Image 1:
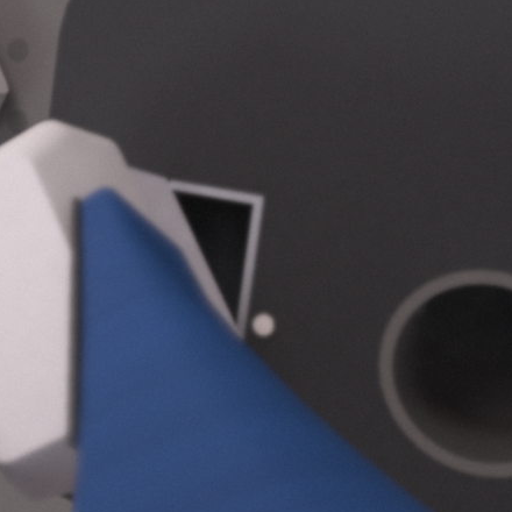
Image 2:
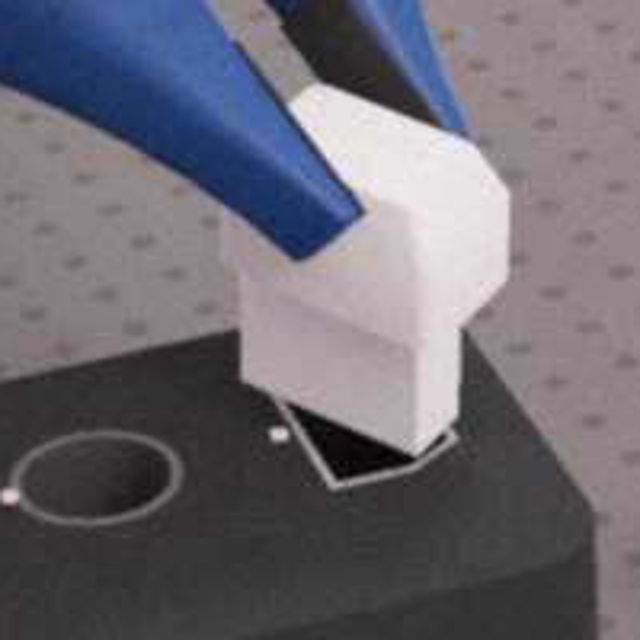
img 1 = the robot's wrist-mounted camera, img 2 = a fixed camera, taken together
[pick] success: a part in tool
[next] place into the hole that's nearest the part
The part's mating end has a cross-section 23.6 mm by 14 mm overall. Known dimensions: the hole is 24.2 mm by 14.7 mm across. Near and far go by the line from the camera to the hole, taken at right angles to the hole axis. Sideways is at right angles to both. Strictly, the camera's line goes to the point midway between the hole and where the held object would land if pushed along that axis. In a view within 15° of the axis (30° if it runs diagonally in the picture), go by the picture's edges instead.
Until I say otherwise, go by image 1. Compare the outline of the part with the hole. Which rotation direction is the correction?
Clockwise
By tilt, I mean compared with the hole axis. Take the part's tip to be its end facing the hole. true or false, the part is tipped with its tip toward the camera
false
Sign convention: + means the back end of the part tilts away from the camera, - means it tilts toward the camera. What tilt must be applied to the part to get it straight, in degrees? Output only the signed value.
+5
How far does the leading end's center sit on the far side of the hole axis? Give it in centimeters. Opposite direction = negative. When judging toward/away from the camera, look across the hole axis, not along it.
0.03
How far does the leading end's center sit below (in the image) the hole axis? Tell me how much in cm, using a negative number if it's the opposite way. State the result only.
0.01
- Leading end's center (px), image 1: x=156, y=311
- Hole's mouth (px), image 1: x=171, y=304
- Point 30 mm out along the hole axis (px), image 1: x=47, y=354
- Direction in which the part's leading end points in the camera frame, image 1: [0.44, 0.12, 0.89]
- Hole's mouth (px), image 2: x=363, y=416
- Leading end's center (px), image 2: x=362, y=385
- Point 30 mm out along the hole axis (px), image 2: x=349, y=184
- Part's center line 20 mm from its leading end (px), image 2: x=363, y=246
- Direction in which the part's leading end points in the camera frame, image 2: [0.03, 0.71, 0.70]
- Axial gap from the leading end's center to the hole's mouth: 0.40 cm
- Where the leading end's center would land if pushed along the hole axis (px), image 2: x=364, y=415
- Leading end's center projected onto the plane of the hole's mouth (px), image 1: x=169, y=305
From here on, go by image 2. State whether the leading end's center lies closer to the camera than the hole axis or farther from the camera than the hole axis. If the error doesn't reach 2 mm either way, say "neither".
neither
